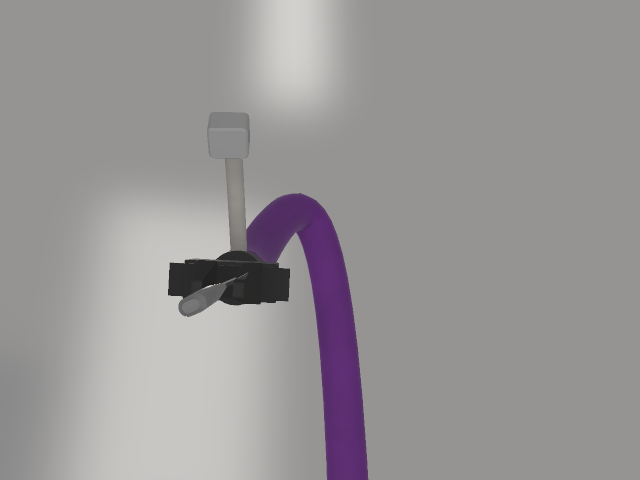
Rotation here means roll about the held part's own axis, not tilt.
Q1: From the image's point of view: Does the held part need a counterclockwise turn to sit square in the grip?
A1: no
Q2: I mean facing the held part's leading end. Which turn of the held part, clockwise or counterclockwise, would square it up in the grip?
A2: clockwise
